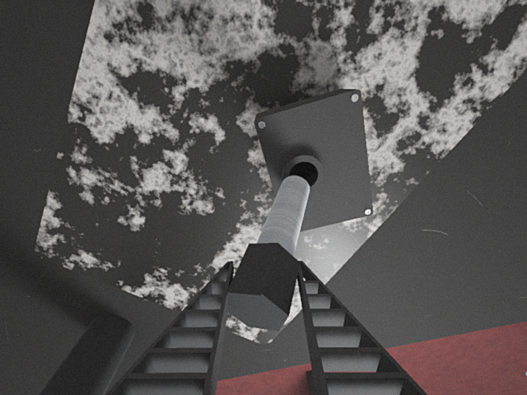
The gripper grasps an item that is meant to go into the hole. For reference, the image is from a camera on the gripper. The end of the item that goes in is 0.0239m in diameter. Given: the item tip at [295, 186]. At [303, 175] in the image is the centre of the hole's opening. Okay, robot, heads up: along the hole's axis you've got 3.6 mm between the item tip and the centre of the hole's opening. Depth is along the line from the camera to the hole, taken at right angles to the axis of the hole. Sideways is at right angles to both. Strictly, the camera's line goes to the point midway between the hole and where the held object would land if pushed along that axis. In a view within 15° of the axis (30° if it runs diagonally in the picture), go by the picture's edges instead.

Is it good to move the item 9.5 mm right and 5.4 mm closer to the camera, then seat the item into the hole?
Not yet. Swing the item's rear end 20 degrees right and 5 degrees closer to the camera, pivoting on its tip. Then make that move, and slide it straight in.
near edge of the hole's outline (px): [298, 162]
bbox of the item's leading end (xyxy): [284, 176, 307, 196]
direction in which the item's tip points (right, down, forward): [0.28, -0.58, 0.77]
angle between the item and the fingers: 20 degrees
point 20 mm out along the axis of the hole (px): [307, 184]
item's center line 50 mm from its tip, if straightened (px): [304, 215]
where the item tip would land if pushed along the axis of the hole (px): [295, 185]
